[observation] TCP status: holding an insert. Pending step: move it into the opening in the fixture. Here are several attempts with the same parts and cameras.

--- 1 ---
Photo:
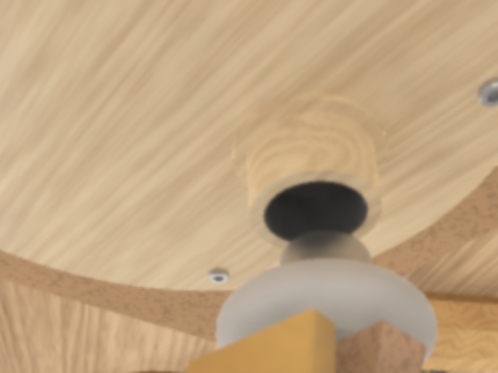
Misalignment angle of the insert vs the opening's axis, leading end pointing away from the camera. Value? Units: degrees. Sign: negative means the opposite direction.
7
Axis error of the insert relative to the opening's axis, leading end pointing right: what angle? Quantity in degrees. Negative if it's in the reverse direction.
4
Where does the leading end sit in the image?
[325, 259]
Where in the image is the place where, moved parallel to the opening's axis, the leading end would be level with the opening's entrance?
[323, 231]
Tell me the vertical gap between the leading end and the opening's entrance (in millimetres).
5 mm

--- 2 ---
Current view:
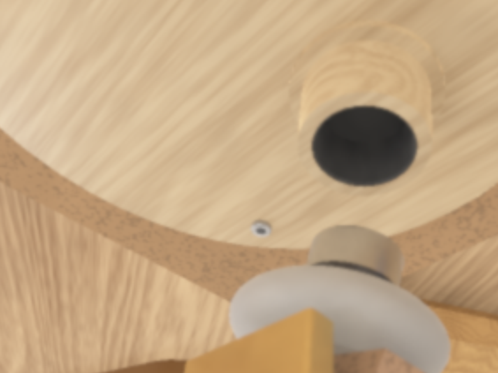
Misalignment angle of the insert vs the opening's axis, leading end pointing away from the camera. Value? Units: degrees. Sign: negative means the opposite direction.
-6
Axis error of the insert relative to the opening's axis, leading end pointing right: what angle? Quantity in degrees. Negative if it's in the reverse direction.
10
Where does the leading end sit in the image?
[358, 250]
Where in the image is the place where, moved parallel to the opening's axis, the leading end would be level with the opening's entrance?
[361, 177]
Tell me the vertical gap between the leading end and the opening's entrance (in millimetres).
13 mm

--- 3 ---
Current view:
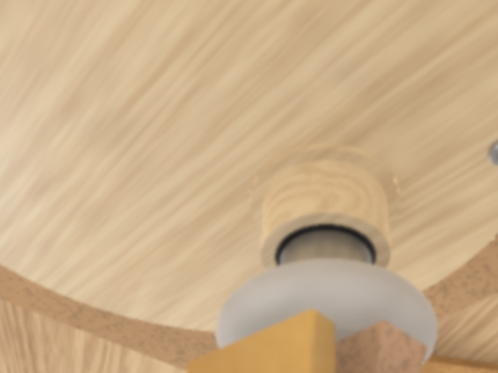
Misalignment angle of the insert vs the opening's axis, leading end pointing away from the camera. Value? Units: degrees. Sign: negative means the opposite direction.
0
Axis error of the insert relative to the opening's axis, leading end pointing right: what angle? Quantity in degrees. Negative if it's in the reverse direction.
0
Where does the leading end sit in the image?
[325, 259]
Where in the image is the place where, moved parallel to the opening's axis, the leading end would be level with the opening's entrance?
[325, 258]
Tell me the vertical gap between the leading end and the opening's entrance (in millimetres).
0 mm

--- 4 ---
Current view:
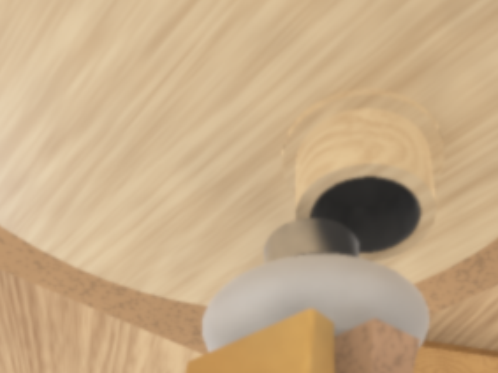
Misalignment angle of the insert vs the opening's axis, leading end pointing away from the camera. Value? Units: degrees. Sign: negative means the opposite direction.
-5
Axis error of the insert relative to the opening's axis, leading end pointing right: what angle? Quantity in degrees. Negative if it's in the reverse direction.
-3
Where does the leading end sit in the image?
[311, 246]
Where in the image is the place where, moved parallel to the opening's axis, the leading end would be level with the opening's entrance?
[311, 241]
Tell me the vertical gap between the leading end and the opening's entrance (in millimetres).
1 mm

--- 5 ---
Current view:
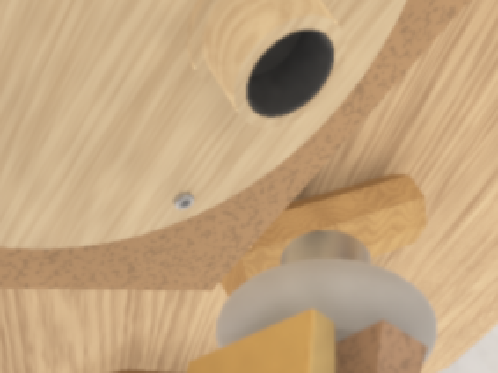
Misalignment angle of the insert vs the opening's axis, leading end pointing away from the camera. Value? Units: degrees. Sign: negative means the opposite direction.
22
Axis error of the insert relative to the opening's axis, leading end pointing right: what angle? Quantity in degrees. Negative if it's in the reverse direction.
24
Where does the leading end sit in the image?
[325, 259]
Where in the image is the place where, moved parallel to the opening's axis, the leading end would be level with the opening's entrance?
[243, 130]
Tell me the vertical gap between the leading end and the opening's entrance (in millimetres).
26 mm

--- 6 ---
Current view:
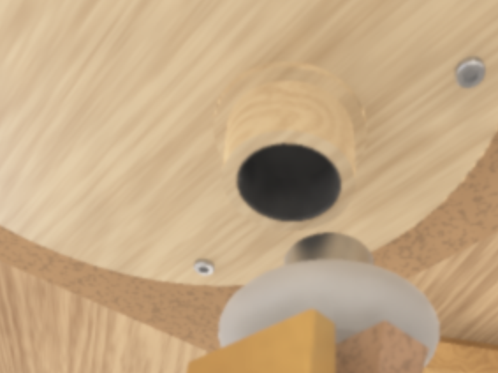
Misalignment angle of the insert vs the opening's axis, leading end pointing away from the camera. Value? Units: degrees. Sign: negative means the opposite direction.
1
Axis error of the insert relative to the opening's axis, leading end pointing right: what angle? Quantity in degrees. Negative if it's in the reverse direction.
0
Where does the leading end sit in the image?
[328, 261]
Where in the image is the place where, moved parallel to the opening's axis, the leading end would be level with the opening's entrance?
[328, 219]
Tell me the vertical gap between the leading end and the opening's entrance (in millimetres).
8 mm

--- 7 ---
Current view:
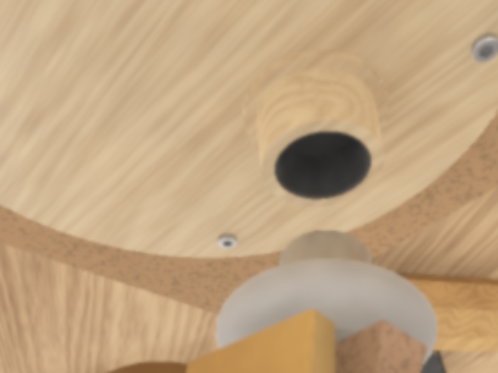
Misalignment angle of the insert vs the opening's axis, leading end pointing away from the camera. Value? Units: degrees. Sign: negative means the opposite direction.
6
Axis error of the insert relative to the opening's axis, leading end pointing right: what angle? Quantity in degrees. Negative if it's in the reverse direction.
5
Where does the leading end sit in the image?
[325, 259]
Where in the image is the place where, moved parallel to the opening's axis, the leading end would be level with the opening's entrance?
[314, 174]
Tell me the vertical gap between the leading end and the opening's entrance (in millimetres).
15 mm

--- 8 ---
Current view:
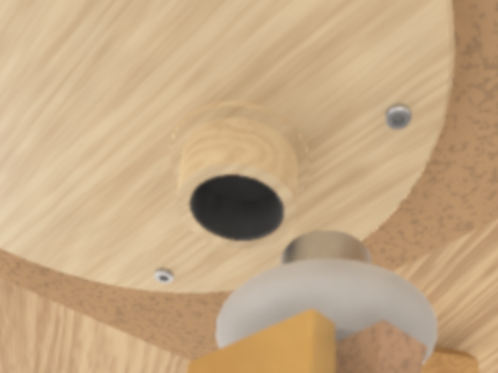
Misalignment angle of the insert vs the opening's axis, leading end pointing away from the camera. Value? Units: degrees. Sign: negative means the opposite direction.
0
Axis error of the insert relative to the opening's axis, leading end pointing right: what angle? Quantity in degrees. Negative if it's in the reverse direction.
0
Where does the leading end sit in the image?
[325, 259]
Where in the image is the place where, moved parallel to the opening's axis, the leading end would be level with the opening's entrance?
[325, 198]
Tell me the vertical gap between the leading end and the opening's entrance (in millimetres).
12 mm
